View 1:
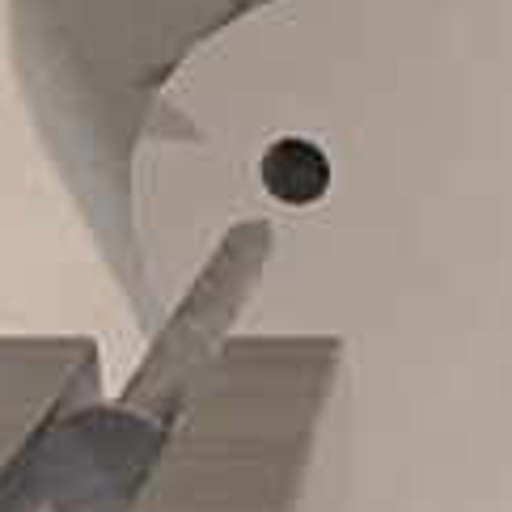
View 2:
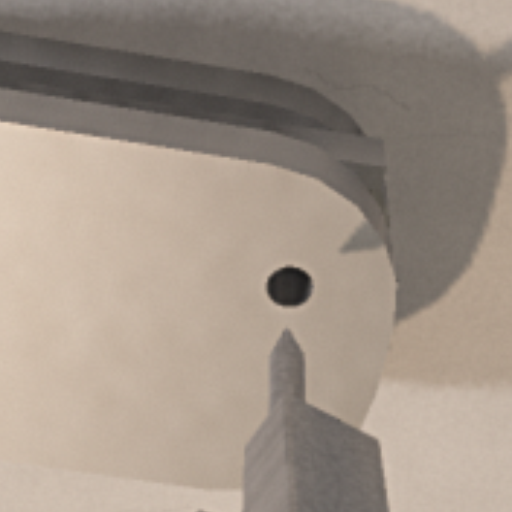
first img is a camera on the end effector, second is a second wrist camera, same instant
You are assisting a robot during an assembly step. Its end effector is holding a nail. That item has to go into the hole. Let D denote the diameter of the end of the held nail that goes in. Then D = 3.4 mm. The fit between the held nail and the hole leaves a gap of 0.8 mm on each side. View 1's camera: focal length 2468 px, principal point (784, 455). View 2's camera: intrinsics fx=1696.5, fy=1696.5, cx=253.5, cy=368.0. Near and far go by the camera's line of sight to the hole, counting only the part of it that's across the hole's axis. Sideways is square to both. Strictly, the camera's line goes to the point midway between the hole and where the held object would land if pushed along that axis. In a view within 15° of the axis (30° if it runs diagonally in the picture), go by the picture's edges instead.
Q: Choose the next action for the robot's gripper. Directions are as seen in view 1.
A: Shift the nail 0.0008 m closer to the camera. Then push it straight in.
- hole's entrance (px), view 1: (295, 171)
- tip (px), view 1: (264, 221)
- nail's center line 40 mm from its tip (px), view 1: (118, 456)
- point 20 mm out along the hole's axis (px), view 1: (238, 263)
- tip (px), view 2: (286, 330)
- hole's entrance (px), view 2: (289, 287)
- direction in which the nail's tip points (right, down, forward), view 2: [0.02, -0.55, 0.84]
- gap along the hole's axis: 0.0096 m
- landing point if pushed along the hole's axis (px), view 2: (286, 281)
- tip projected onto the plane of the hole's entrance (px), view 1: (290, 179)
